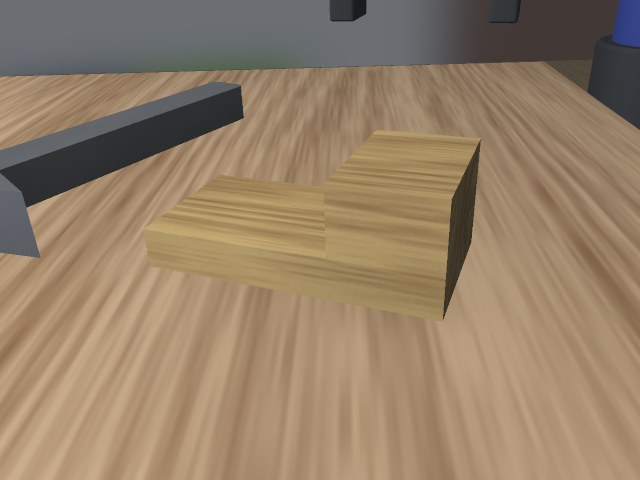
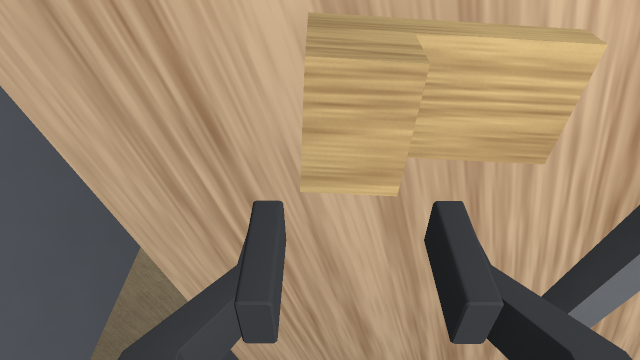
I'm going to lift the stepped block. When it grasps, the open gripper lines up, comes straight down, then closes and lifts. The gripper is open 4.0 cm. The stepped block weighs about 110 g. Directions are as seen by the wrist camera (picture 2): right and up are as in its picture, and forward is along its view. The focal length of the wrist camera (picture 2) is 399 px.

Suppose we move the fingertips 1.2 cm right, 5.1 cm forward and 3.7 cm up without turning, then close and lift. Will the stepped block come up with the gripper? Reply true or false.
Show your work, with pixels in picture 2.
Open fingertips: (326, 117) and (424, 117)
Their height above the table: 2.9 cm
Way in: a finger hits the stepped block at (323, 120).
Answer: false

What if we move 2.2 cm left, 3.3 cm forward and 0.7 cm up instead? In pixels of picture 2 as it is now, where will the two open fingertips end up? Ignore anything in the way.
(232, 192) and (342, 192)

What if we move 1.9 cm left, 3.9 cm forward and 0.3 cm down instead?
(244, 219) and (350, 220)

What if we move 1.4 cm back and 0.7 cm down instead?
(279, 257) and (443, 257)

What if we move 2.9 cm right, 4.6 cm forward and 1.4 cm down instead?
(369, 245) and (471, 245)
